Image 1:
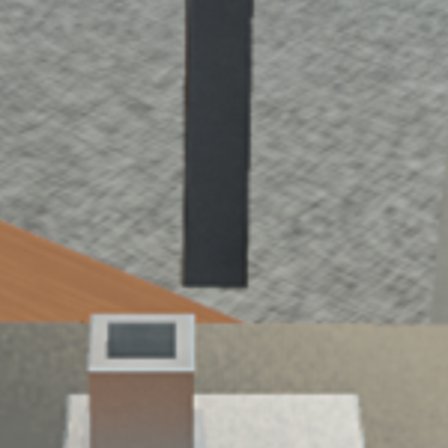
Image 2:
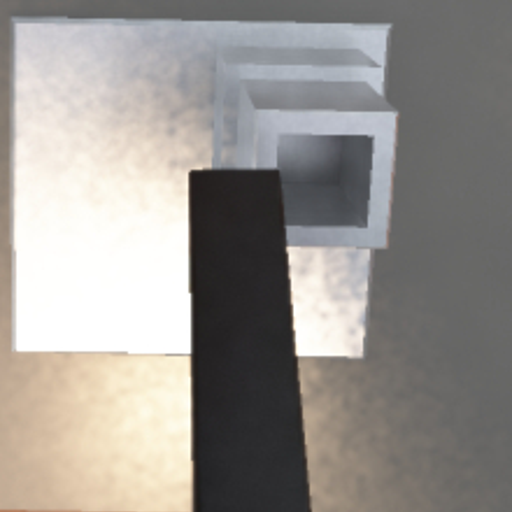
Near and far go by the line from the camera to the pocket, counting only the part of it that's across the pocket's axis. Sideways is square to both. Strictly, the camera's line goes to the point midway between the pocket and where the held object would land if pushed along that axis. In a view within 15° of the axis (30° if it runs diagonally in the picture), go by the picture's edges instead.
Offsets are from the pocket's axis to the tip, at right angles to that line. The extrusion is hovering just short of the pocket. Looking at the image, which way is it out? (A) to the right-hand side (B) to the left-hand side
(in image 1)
A
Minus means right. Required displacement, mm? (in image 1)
12 mm
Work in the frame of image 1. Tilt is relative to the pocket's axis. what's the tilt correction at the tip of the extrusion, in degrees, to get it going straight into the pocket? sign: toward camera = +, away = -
-30°
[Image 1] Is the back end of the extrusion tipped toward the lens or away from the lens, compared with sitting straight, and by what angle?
Away from the lens, 30°
